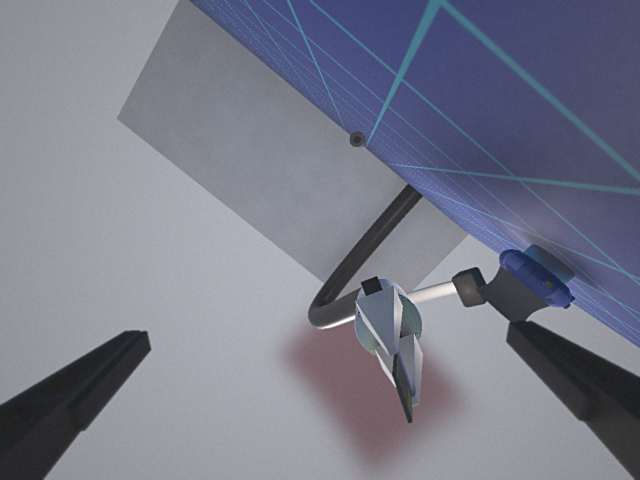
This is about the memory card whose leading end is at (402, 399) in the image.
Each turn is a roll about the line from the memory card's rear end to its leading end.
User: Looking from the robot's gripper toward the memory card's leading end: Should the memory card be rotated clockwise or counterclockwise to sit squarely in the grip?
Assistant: clockwise
